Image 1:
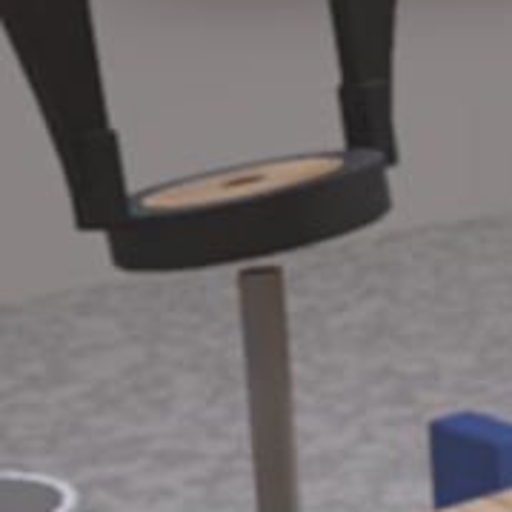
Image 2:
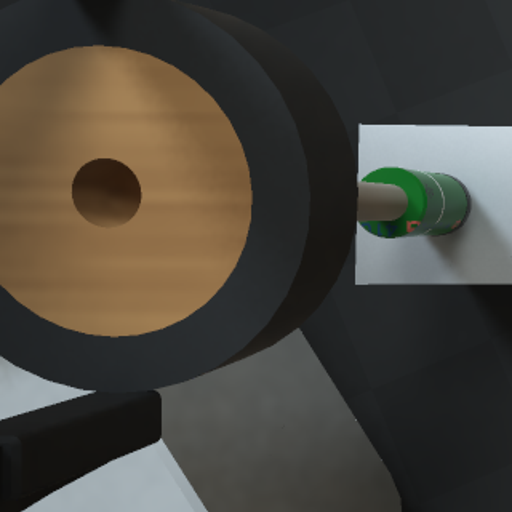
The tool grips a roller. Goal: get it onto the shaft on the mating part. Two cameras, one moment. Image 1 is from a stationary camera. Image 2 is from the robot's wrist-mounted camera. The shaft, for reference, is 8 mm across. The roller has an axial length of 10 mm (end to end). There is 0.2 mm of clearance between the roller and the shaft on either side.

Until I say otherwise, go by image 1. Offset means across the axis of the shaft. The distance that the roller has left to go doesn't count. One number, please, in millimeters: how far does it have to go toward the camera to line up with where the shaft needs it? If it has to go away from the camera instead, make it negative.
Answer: +2.1 mm

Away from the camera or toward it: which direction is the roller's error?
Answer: Away from the camera.

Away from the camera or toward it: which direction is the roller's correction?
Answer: Toward the camera.

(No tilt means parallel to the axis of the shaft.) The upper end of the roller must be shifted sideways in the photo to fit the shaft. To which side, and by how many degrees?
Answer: Right, 7.2°

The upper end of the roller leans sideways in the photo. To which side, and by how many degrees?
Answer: Left, 7.2°

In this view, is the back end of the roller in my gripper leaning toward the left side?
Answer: Yes
